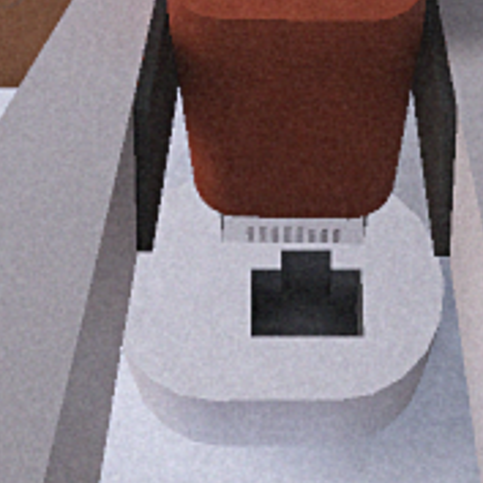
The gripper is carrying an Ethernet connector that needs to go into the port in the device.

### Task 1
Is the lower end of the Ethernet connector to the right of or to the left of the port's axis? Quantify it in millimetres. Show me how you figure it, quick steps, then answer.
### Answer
Lower end at [293, 204], port at [306, 302]
Gap along the axis ≈ 44.8 mm
Pushed straight in, it lands at [292, 340]
Its miss has a component of 14.6 px to the left
Scale that way ≈ 9.12 px/mm
Offset = 14.6 / 9.12 = 1.6 mm
Answer: left, 1.6 mm
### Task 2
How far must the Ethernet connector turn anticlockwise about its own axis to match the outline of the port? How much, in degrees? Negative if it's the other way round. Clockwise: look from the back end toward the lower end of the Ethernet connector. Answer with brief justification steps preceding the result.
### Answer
Across its lower end, its midline runs from [224, 203] to [363, 205]
Matched to the port, that would run from [224, 204] to [363, 204]
So it's rolled about 1° clockwise
Answer: 1
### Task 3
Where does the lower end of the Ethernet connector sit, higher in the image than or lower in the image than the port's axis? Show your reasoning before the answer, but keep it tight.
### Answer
Lower end at [293, 204], port at [306, 302]
Gap along the axis ≈ 44.8 mm
Pushed straight in, it lands at [292, 340]
Its miss has a component of 37.9 px toward the bottom of the picture
Scale that way ≈ 9.34 px/mm
Offset = 37.9 / 9.34 = 4.1 mm
Answer: lower
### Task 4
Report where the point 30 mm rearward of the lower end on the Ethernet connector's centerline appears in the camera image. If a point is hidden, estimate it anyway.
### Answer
[295, 59]
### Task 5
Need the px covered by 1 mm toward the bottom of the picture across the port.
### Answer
9.2
